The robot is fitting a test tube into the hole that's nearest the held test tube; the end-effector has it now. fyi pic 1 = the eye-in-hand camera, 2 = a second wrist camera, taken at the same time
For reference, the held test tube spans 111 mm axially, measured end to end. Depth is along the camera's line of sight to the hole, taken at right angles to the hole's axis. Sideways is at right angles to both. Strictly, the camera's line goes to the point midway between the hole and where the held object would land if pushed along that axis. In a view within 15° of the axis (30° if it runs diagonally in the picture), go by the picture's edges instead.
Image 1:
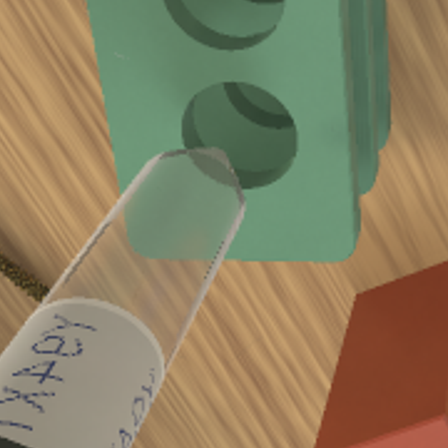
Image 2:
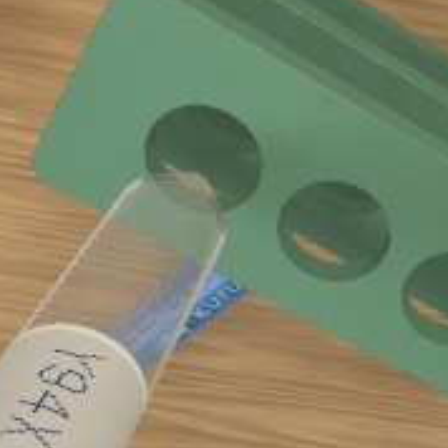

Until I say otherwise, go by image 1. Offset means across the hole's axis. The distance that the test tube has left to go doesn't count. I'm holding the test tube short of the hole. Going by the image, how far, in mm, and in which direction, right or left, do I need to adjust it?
1.2 mm, right
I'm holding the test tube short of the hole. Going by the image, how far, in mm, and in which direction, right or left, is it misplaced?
1.2 mm, left
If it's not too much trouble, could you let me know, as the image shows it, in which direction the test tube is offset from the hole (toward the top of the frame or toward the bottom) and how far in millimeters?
Toward the top of the frame, 0.7 mm
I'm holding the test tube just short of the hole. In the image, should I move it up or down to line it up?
down
